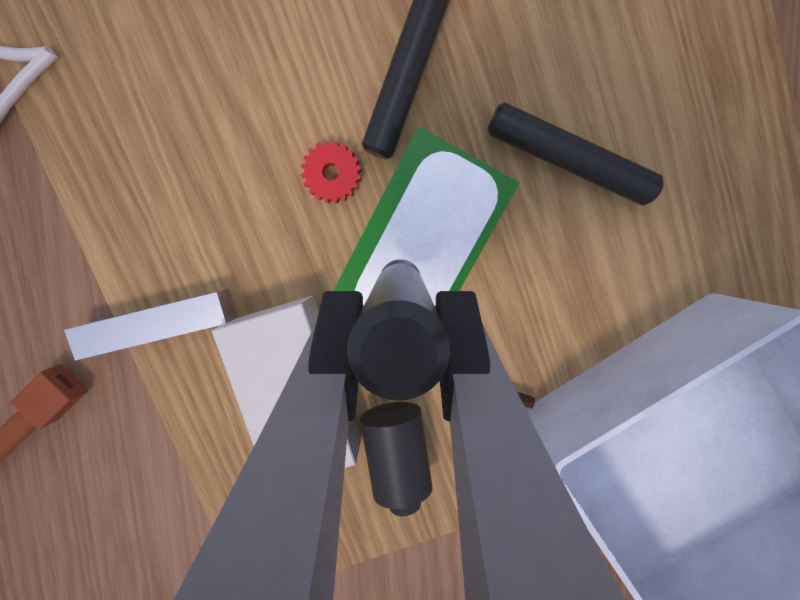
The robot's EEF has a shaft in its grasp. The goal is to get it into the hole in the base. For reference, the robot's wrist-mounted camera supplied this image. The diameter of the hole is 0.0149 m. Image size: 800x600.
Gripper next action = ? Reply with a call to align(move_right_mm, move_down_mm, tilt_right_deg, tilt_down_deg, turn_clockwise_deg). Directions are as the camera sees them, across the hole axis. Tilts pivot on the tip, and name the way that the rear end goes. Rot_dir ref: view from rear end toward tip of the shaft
align(0.1, 0.3, 0, 0, 0)
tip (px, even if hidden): [400, 286]
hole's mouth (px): [400, 280]
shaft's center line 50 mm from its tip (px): [399, 316]
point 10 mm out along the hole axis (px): [400, 283]
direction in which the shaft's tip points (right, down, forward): [0.00, -0.15, 0.99]

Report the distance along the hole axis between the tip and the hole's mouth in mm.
Unclear from nearly end-on: probably 20 to 37 mm. A side view would settle it.
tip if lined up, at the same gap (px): [400, 287]
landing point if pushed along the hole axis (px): [400, 279]
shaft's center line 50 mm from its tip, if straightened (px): [398, 315]
